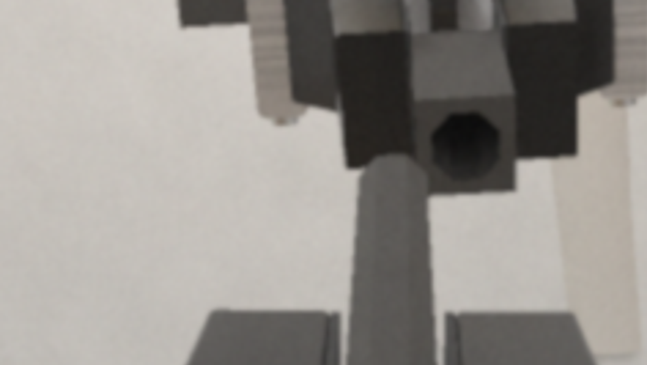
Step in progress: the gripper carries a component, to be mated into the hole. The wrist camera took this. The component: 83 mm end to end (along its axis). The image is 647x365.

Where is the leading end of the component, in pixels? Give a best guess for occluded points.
(393, 187)
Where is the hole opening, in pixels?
(466, 146)
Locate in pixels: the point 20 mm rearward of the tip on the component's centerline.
(393, 245)
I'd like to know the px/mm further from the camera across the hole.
8.3
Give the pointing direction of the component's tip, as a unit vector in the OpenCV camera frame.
[-0.02, -0.44, 0.90]
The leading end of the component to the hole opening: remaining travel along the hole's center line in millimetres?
15.9 mm
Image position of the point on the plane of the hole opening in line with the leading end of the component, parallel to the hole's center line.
(393, 149)
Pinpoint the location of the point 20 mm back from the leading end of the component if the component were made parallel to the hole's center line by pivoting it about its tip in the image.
(393, 245)
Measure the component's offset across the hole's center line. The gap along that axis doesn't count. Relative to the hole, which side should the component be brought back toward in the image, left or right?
Right
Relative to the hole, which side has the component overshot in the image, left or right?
Left
